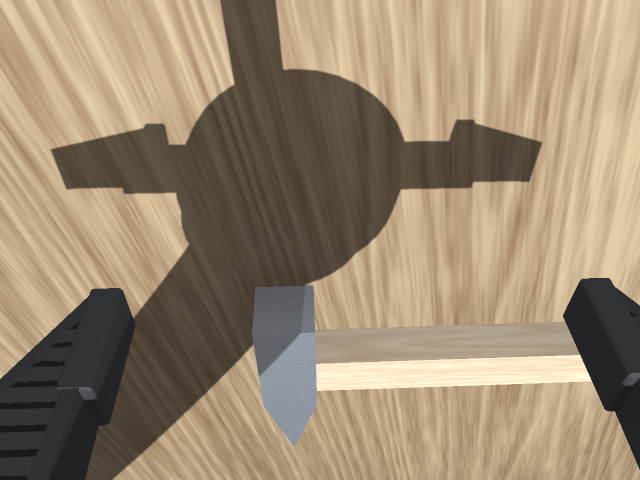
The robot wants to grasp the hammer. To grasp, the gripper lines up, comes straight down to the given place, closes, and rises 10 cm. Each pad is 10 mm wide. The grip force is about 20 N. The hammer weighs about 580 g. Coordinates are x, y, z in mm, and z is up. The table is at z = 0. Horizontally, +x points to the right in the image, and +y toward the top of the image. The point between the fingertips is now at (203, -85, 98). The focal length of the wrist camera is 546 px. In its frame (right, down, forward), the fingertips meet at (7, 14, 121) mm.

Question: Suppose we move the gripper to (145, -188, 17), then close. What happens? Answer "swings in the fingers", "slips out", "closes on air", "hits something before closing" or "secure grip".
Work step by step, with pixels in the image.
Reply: Open fingertips: (93, 318) and (310, 313)
Their height above the table: 17 mm
Way in: a finger hits the hammer at (311, 339).
Answer: hits something before closing

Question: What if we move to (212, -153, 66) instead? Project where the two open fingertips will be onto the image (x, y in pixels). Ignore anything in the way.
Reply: (222, 359) and (501, 353)

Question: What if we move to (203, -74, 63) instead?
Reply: (150, 171) and (534, 165)

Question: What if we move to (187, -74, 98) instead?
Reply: (36, 274) and (509, 264)
